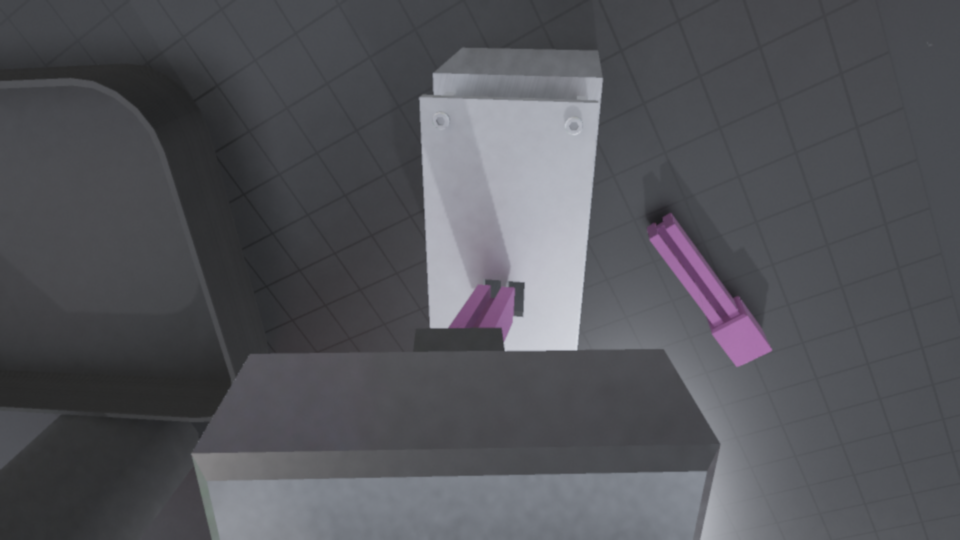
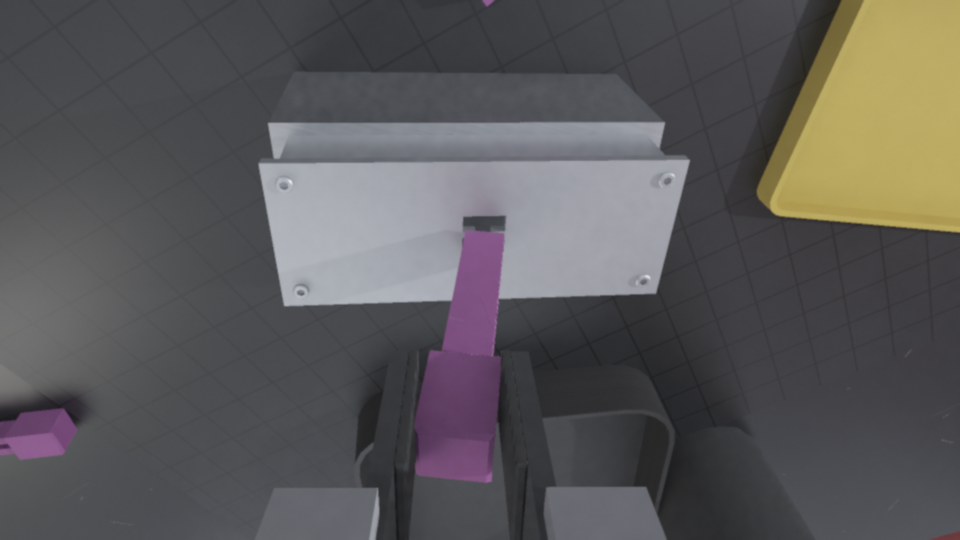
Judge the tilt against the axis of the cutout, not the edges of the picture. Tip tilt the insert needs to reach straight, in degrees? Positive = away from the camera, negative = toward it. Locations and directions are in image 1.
-10°
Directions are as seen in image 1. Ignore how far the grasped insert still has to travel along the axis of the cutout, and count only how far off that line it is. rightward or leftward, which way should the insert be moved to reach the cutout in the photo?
rightward
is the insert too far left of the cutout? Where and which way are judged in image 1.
yes
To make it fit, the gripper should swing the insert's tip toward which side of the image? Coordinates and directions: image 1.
Left
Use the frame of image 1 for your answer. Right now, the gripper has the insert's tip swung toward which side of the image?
Right
